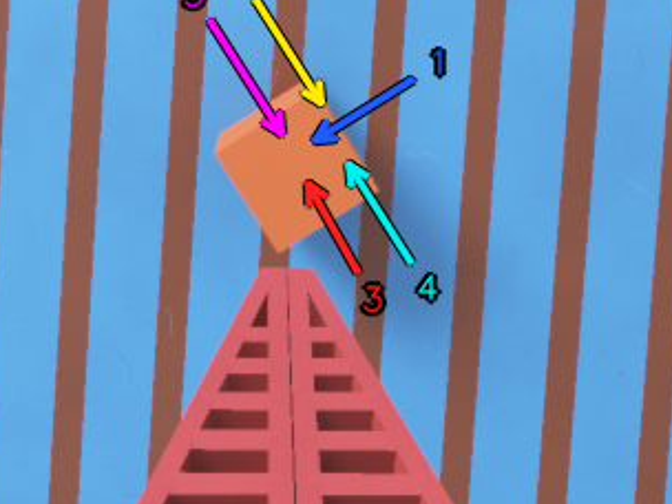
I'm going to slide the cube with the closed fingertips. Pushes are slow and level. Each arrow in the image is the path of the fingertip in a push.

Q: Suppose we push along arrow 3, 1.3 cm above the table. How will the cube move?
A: It slides along with almost no turn.
